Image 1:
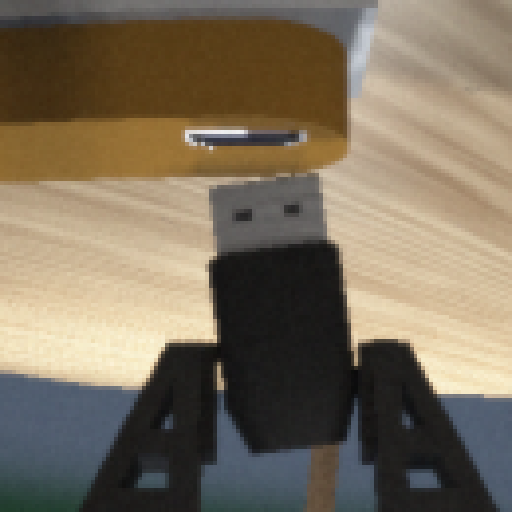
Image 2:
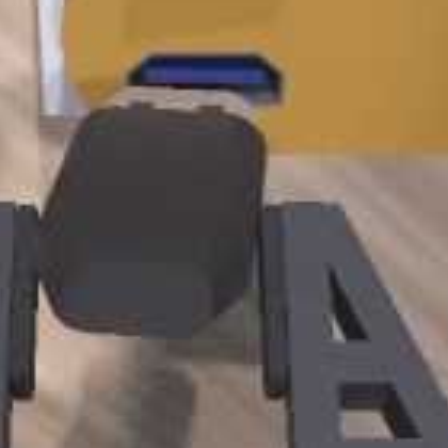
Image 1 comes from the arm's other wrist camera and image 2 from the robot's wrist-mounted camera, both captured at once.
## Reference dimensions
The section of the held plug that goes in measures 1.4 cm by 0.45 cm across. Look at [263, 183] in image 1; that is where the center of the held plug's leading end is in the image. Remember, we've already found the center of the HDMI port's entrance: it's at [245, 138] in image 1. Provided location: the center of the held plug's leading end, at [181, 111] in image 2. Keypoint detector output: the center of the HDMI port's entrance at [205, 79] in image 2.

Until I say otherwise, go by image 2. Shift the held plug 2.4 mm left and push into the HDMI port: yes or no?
No. That move goes the wrong way. Tilt the held plug's tail end 7° right and 4° away from the camera, pivoting on its tip. Shift the held plug 2.4 mm right. Then guide it straight in.

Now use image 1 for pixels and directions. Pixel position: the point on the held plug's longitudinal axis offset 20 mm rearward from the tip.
[283, 338]

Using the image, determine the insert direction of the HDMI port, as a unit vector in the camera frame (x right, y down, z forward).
[0.00, -1.00, 0.07]

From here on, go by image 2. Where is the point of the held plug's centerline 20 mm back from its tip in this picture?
[154, 211]

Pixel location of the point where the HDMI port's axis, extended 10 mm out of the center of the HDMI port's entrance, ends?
[208, 129]

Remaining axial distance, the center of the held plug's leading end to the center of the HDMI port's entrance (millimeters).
6.1 mm

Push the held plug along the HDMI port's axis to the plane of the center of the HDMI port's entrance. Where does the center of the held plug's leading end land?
[180, 81]

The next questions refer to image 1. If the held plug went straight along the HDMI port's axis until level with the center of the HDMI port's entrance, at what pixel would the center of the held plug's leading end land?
[264, 138]

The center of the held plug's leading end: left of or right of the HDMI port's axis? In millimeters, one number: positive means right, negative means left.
2.3

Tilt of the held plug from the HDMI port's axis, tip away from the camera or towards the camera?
Towards

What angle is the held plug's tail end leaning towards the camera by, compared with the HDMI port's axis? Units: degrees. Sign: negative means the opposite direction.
-3
